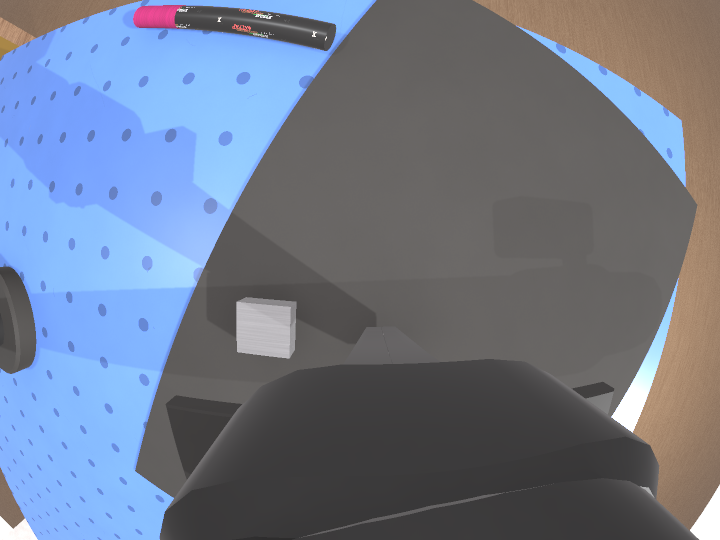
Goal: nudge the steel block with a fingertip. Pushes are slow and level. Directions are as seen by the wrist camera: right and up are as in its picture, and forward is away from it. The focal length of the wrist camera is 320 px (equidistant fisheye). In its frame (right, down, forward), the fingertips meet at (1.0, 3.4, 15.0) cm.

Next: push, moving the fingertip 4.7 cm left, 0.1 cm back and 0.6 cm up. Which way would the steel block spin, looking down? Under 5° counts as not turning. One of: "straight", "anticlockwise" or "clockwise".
straight

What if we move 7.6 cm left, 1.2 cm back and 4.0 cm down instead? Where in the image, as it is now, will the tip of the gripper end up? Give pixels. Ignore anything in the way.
(227, 419)

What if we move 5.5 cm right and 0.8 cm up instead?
(489, 322)
